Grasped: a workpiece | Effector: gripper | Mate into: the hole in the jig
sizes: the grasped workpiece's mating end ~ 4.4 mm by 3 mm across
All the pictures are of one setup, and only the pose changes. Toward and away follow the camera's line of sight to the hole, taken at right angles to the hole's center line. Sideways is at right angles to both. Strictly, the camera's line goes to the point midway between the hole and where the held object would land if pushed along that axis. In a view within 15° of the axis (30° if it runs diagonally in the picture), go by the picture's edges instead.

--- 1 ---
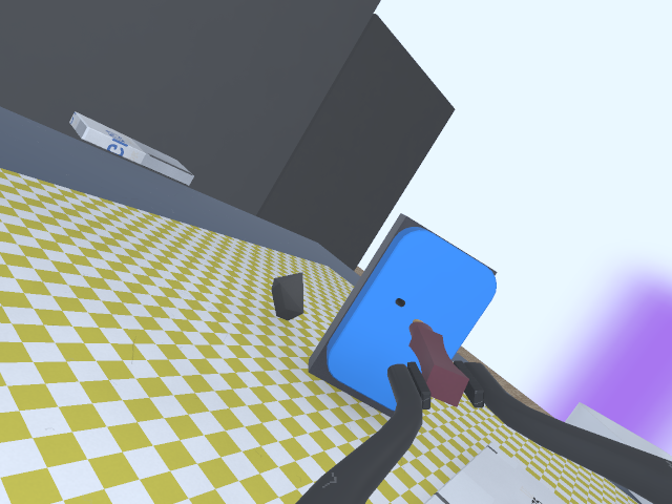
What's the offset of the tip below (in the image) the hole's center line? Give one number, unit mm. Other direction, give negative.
-1.0
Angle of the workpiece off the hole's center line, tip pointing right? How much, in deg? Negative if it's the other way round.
7
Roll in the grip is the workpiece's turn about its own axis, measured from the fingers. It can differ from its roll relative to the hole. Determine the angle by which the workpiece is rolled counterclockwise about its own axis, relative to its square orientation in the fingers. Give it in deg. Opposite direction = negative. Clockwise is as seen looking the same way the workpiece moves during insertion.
-22
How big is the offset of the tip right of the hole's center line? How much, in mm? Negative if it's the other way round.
1.2

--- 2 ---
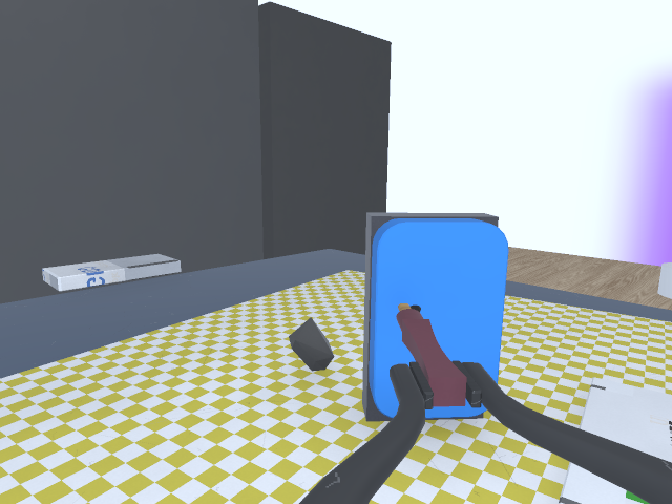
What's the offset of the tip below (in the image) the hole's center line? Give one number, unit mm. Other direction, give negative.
-1.9
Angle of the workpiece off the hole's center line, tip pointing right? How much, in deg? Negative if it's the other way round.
3
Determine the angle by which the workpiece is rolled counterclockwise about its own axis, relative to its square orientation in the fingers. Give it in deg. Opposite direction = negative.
0
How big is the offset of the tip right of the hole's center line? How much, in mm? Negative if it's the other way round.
-4.9

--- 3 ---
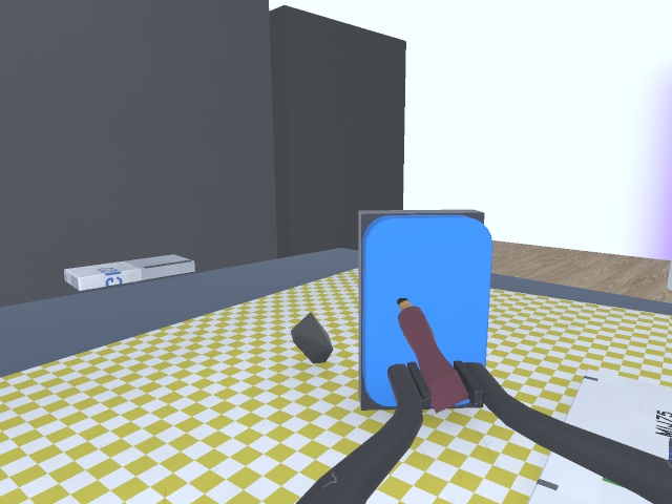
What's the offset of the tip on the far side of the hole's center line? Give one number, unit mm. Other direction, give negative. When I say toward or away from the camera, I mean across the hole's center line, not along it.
-2.6
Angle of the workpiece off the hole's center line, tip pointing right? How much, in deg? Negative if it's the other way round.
1
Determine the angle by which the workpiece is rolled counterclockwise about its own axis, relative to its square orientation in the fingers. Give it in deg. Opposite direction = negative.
26

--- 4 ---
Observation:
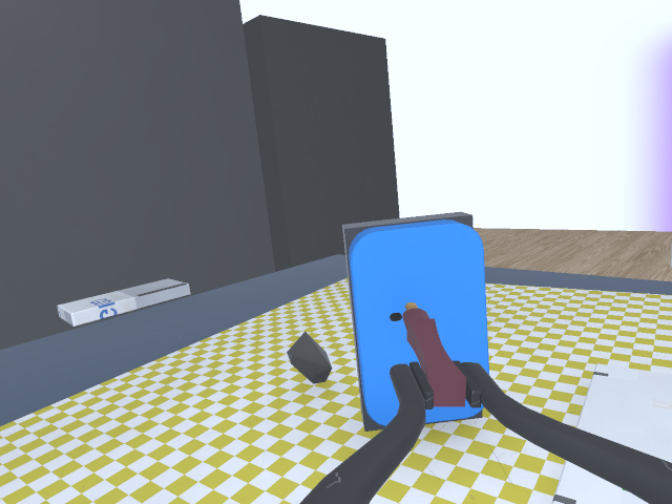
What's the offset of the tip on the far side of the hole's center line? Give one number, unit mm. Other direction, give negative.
-1.6
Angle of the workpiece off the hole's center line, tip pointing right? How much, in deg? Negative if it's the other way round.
4
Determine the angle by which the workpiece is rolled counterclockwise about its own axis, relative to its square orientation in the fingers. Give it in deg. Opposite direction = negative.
0
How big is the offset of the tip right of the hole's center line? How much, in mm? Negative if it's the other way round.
7.1

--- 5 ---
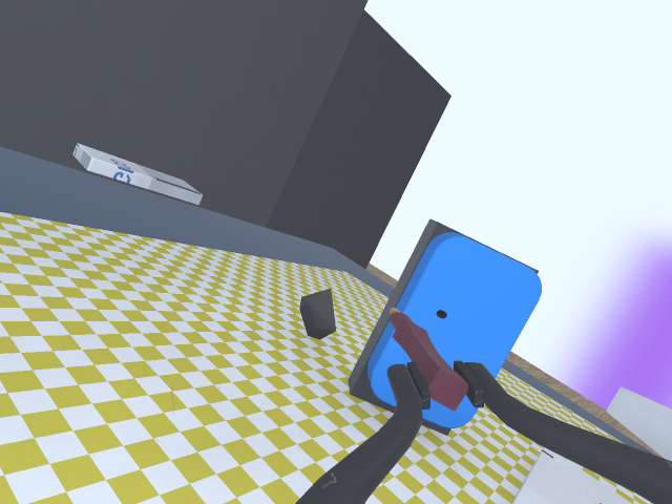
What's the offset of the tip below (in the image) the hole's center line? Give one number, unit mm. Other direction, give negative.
-7.2
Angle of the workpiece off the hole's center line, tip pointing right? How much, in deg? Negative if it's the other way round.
-1
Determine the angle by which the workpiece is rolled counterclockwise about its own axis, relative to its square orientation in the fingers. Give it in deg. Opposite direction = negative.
-31
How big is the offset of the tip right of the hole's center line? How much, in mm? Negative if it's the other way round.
-23.3

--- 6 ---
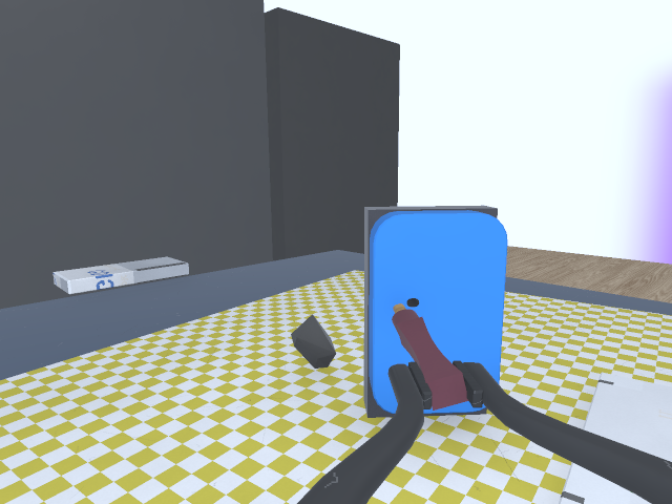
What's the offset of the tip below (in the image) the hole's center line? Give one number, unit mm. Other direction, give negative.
1.6
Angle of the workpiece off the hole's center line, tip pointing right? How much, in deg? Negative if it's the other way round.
0
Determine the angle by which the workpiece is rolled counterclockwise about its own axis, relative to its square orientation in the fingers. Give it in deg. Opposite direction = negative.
15
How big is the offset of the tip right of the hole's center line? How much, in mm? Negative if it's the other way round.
-5.7

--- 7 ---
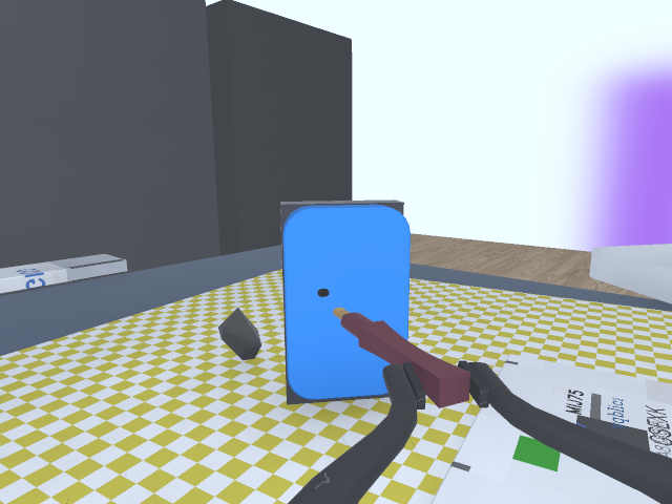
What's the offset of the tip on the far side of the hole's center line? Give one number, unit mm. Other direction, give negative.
3.9
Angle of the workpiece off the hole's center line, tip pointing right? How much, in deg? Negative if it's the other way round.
-16
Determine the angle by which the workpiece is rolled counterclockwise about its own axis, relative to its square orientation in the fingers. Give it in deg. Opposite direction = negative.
0
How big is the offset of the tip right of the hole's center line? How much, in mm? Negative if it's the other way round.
2.7

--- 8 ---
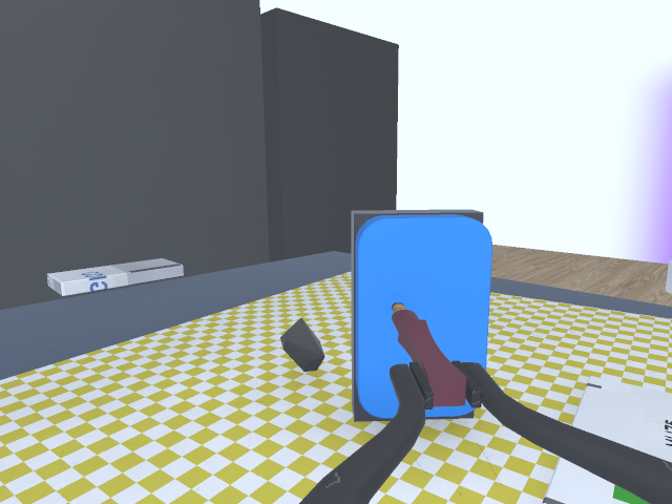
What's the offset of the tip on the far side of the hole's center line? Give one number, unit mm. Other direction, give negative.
0.0
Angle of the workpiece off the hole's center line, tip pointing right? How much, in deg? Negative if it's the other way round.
0
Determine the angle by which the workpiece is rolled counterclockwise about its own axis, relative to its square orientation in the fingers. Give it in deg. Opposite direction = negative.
0
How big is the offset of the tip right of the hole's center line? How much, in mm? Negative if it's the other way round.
0.0
